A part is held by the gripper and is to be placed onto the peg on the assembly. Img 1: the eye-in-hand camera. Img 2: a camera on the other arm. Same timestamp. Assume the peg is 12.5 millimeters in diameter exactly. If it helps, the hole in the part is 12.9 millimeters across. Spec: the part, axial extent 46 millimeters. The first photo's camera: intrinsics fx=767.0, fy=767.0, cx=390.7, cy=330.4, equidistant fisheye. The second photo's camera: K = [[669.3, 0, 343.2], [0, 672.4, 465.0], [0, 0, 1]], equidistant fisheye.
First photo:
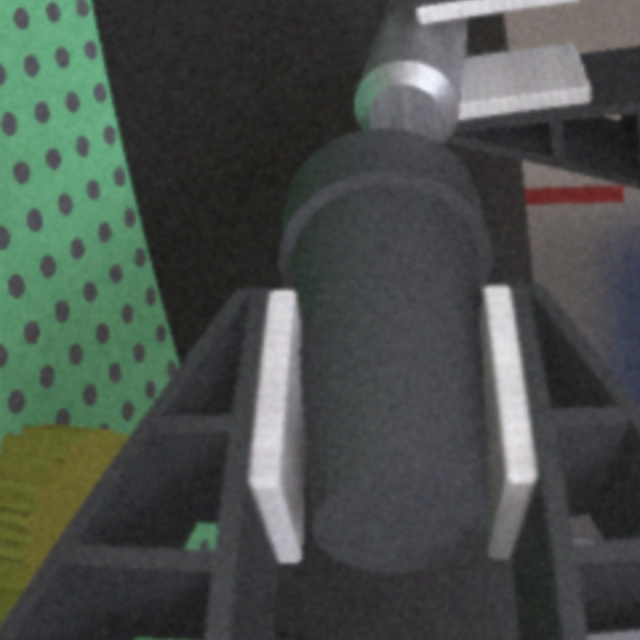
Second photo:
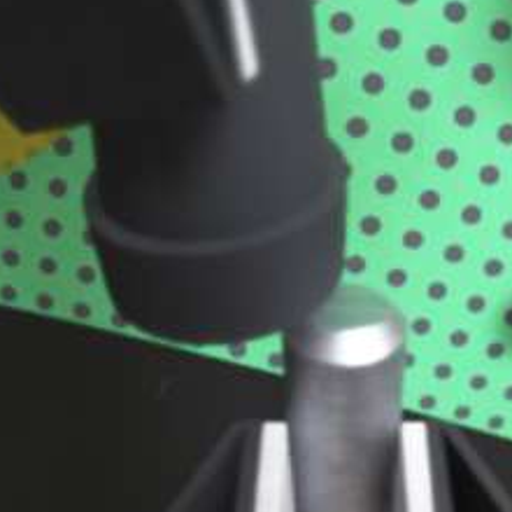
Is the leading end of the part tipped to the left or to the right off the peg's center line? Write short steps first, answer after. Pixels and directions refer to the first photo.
Leading end at (382, 214)
30 mm back along its center line: (392, 387)
If it were straight, that would be at (343, 398)
The difference has a component of 45.3 px to the right
At about 10.56 px/mm, that's 45.3 / 10.56 = 4.3 mm
Its rear end leans asin(4.3 / 30) = 8° that way, so its leading end points to the left
Final answer: left
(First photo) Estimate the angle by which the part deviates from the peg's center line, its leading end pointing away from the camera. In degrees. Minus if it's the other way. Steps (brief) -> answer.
If it were straight, the part would be seen about 36° from end-on
It's seen about 32° from end-on
Its rear end leans 36 - 32 = 4° nearer to the camera, so its leading end points further from the camera
Final answer: 4
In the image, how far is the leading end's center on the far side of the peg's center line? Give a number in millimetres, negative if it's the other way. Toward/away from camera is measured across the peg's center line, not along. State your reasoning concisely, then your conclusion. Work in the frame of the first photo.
The first photo: leading end at (382, 214), peg at (405, 116)
The second photo: leading end at (224, 261), peg at (344, 306)
Let g be the gap along the axis, d the offset away from the first photo's camera, and s the offset to the right in the first photo
s ≈ -0.2 mm
In the first photo it looks 12.5 mm out along the axis: 0.48 g + 0.88 d = 12.5
In the second photo it looks 4.7 mm out along the axis: 0.83 g + 0.22 d - 0.52 s = 4.7
Solving: g = 2.1 mm, d = 13.1 mm
Final answer: 13.1
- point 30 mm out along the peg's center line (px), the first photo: (369, 284)
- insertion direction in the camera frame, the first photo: [0.12, -0.70, 0.71]
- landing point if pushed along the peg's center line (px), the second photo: (226, 278)
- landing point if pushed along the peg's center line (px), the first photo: (384, 205)
